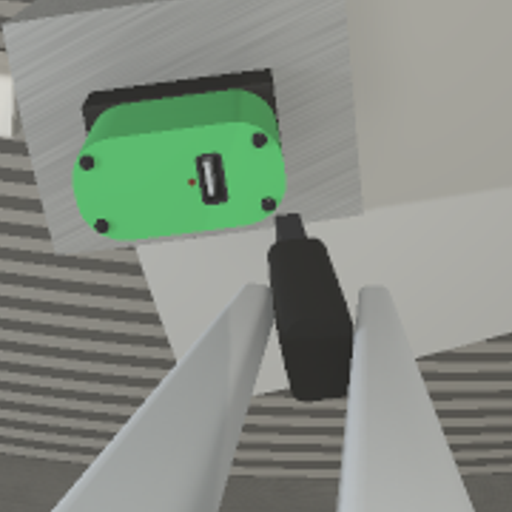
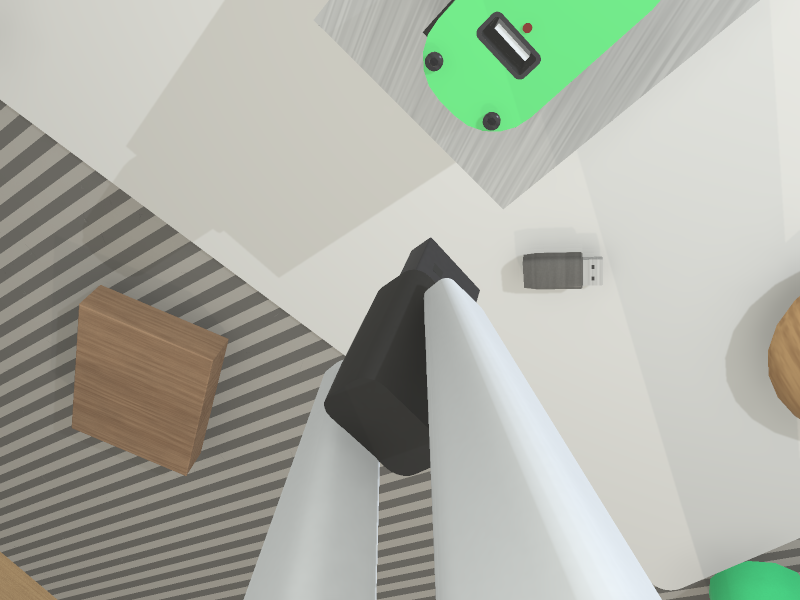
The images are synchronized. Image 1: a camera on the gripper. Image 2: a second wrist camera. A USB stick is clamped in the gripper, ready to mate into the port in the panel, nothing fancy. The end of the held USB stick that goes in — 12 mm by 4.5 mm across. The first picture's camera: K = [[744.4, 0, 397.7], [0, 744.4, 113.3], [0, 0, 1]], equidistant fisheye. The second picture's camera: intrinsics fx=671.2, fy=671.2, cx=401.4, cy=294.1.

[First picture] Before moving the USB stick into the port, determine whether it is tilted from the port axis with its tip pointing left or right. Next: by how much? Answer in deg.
3 degrees left

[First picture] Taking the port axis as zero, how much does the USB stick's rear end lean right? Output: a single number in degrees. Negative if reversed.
3

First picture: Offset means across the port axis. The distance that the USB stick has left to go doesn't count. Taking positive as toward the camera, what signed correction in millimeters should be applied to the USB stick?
-13.5 mm

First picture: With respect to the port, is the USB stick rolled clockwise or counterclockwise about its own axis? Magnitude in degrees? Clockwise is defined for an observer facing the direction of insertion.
4 degrees clockwise

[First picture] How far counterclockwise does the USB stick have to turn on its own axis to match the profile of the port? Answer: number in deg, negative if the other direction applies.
4

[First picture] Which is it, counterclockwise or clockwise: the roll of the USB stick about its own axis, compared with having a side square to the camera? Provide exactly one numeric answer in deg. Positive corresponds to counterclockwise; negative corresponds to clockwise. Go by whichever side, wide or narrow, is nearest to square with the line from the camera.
-10

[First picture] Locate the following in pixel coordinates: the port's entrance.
(211, 179)

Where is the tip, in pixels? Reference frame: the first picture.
(288, 243)

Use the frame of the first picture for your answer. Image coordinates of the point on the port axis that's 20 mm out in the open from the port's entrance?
(210, 213)

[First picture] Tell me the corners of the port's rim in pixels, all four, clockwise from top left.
(198, 158), (217, 155), (225, 199), (206, 202)

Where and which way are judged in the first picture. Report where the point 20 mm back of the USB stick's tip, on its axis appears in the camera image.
(305, 303)

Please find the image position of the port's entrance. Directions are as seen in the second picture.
(508, 46)

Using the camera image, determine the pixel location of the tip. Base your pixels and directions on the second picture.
(446, 270)

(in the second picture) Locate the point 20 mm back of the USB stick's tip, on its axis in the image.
(416, 349)

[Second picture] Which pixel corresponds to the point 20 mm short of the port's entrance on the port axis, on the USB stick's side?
(499, 71)

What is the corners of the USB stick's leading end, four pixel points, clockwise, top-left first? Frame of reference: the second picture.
(410, 250), (431, 236), (481, 289), (459, 302)

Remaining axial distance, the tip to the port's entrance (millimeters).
60.6 mm

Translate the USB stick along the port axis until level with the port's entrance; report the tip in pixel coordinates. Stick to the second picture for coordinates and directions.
(489, 137)

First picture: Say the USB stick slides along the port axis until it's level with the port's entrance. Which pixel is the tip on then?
(270, 128)
